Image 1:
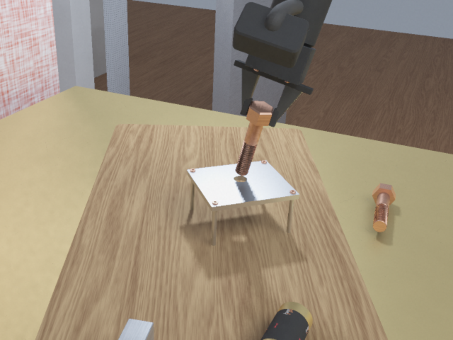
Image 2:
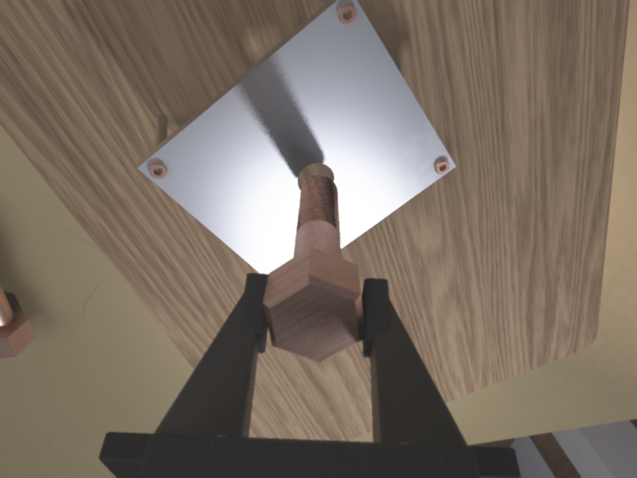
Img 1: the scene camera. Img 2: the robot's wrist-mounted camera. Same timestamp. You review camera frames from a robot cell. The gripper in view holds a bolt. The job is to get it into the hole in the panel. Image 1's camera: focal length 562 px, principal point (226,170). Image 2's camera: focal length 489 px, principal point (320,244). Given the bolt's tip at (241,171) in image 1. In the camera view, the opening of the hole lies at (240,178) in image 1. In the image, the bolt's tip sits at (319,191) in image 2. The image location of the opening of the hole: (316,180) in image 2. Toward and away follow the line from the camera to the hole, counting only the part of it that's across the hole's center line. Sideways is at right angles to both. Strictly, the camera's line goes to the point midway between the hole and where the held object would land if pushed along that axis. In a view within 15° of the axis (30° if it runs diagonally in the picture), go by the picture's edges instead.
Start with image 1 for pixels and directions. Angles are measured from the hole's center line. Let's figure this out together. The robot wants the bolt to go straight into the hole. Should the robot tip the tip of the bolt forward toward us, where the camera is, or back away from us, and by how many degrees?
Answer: Forward toward us, 11 degrees.
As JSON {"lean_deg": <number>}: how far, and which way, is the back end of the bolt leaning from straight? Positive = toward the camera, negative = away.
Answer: {"lean_deg": 11}
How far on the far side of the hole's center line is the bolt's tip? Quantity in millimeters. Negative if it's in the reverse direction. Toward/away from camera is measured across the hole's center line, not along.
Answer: 0.6
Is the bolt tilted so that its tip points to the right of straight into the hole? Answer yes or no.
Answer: no
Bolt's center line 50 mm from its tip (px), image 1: (252,136)
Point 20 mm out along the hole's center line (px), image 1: (241,163)
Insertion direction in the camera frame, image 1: [-0.05, 0.90, 0.44]
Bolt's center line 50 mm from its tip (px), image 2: (317,249)
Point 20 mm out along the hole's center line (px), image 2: (326,204)
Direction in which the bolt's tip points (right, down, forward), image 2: [0.01, -0.48, 0.88]
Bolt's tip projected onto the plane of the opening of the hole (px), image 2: (314,181)
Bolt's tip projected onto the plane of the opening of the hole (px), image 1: (240,178)
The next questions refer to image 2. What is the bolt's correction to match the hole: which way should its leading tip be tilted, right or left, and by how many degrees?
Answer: Left, 9 degrees
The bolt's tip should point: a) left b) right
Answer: a
